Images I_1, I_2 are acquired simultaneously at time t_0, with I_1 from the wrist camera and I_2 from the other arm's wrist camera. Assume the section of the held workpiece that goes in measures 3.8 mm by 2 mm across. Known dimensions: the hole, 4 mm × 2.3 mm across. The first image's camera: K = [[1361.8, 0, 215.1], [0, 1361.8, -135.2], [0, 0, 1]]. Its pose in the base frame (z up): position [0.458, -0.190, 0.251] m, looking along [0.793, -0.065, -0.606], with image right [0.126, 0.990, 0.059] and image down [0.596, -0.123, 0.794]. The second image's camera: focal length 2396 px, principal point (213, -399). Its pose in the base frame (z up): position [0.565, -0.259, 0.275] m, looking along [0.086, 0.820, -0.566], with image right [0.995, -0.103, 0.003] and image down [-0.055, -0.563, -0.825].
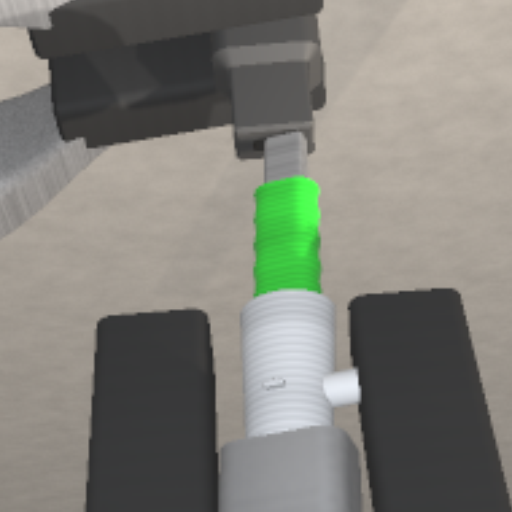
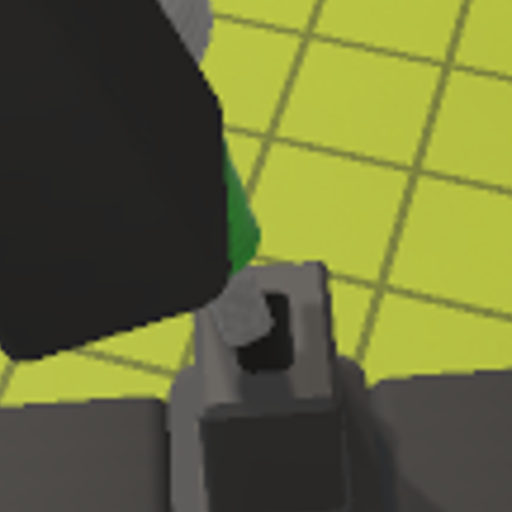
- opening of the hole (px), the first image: (274, 144)
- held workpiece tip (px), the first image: (286, 141)
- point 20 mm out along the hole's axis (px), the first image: (294, 358)
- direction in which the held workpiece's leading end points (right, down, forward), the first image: [0.03, -0.62, 0.78]
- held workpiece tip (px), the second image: (237, 306)
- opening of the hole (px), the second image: (263, 331)
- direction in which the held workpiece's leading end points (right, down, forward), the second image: [0.24, 0.75, 0.62]
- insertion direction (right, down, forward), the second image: [0.06, 0.82, 0.57]
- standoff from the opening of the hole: 0.4 mm
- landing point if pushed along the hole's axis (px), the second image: (238, 312)
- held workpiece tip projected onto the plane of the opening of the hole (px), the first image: (285, 137)
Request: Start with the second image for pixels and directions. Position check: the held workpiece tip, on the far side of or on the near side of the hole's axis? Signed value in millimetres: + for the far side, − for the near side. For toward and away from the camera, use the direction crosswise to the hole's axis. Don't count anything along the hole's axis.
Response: 1.1
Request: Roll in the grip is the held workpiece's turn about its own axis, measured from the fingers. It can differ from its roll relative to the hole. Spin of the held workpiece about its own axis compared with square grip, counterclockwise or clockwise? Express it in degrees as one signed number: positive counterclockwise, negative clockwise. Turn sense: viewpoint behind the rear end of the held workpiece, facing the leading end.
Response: 18
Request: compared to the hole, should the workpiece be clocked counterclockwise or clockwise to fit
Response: clockwise
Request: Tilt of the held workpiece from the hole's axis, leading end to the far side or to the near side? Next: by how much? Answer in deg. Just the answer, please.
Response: 4 degrees to the far side
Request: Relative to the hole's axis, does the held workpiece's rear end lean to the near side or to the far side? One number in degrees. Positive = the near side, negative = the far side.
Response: 4
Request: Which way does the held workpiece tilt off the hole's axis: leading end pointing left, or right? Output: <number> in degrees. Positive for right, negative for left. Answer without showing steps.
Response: 11
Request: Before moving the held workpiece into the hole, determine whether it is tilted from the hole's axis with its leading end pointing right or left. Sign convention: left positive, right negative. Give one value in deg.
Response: -11
